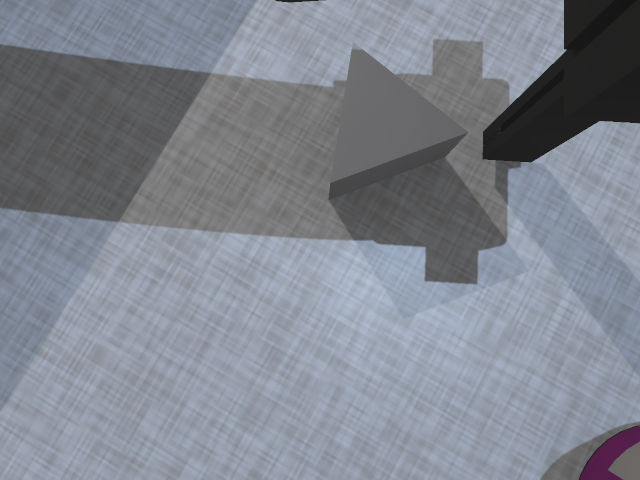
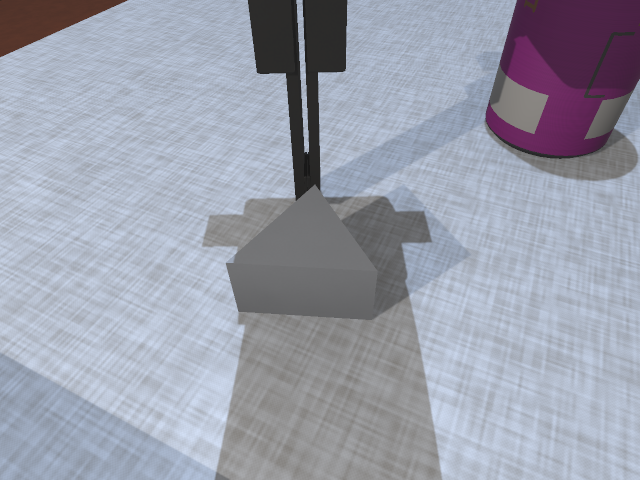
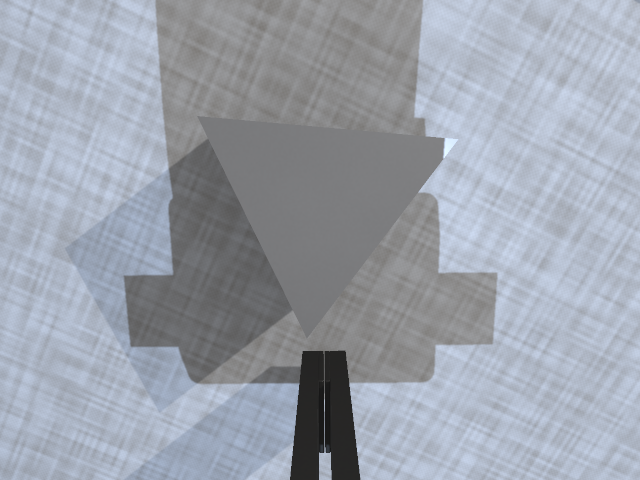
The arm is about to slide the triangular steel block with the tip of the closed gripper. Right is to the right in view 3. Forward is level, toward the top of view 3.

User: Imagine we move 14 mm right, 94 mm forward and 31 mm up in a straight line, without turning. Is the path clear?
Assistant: No.
